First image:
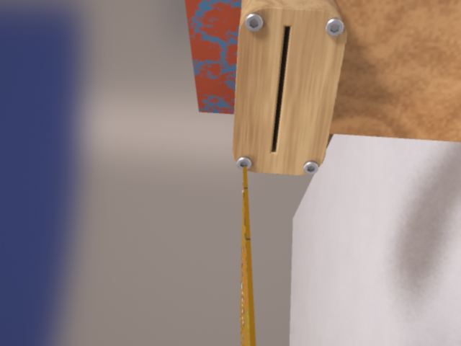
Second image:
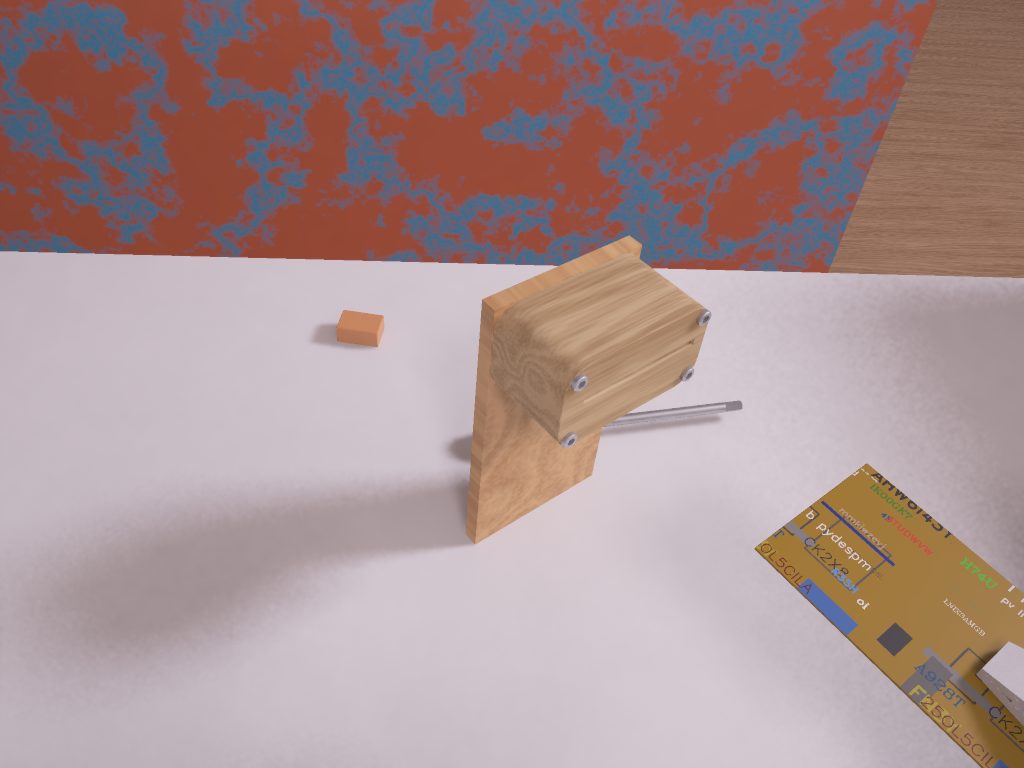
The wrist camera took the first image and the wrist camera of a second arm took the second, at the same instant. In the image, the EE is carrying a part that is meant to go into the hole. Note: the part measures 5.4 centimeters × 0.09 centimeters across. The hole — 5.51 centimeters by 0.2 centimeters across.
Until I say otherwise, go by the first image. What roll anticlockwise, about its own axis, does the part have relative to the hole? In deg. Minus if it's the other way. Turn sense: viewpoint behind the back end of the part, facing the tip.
2
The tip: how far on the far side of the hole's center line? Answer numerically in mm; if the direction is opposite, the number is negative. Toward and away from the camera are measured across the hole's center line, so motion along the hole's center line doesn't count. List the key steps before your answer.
The first image: tip at (243, 247), hole at (280, 95)
The second image: tip at (812, 504), hole at (641, 370)
Let g be the gap along the axis, d the offset away from the first image's camera, and s the offset to the right in the first image
s ≈ -12.2 mm
In the first image it looks 40.3 mm out along the axis: 0.44 g + 0.9 d + 0.06 s = 40.3
In the second image it looks 66.6 mm out along the axis: 0.9 g - 0.26 d + 0.35 s = 66.6
Solving: g = 80.5 mm, d = 6.2 mm
Final answer: 6.2
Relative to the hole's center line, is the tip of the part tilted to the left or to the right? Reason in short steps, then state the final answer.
Tip at (243, 247)
20 mm back along its center line: (244, 305)
If it were straight, that would be at (240, 305)
The difference has a component of 4.8 px to the right
At about 4.15 px/mm, that's 4.8 / 4.15 = 1.2 mm
Its back end leans asin(1.2 / 20) = 3° that way, so its tip points to the left
Final answer: left
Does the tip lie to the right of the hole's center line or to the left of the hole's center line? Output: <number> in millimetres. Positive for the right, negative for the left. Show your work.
Tip at (243, 247), hole at (280, 95)
Gap along the axis ≈ 80.8 mm
Pushed straight in, it lands at (249, 109)
Its miss has a component of 30.3 px to the left
Scale that way ≈ 2.48 px/mm
Offset = 30.3 / 2.48 = 12.2 mm
Final answer: -12.2
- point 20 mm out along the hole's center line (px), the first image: (281, 119)
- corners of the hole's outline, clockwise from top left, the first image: (285, 27), (290, 28), (276, 152), (271, 152)
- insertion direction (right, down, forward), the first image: [0.06, -0.58, 0.81]
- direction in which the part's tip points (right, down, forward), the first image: [0.00, -0.58, 0.81]
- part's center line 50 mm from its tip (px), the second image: (950, 626)
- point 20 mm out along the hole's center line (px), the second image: (680, 402)
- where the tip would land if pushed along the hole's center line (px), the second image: (632, 354)
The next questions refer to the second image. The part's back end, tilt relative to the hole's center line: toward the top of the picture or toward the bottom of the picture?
down
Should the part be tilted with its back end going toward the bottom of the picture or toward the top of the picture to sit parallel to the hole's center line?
up
